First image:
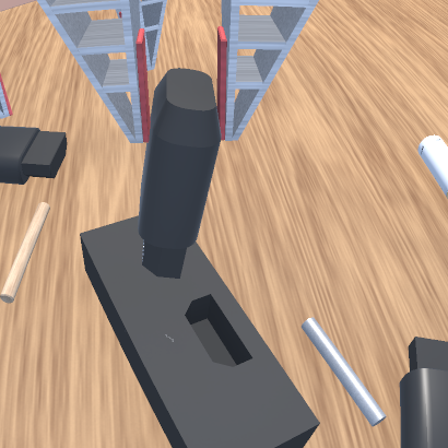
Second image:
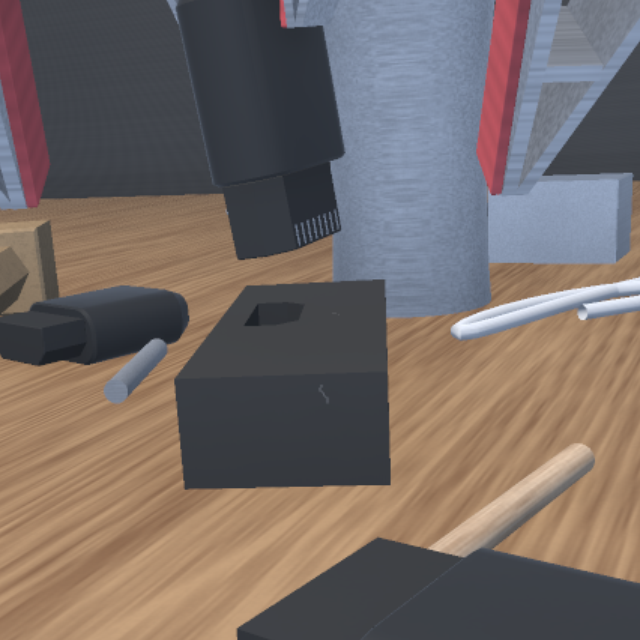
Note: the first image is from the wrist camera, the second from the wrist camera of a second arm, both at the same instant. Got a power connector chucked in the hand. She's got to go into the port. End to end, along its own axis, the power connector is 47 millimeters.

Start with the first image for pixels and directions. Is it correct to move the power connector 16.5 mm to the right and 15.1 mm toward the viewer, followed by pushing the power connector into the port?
No. Swing the power connector's back end 6.4° to the left and 4.6° toward the viewer, pivoting on its leading end. Twist it 25.3° anticlockwise, as seen from its back end. Then make that move, and slide it straight in.
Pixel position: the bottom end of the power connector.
(161, 246)
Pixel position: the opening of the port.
(214, 331)
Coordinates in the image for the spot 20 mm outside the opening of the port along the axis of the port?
(222, 285)
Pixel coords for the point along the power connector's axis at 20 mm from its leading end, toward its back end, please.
(171, 186)
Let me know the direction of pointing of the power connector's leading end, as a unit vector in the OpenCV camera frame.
[-0.16, 0.72, 0.67]
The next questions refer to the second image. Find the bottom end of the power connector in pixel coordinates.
(296, 243)
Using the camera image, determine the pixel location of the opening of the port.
(276, 313)
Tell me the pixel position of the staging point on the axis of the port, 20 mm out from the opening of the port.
(270, 212)
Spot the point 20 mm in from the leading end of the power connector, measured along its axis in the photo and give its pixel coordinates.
(273, 126)
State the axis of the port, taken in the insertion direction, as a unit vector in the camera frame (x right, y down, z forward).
[0.06, 0.95, 0.29]
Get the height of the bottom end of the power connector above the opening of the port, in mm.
16.3
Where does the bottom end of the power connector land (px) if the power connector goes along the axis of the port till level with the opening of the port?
(301, 334)
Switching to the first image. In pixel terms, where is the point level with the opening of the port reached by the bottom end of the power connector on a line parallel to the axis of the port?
(160, 284)
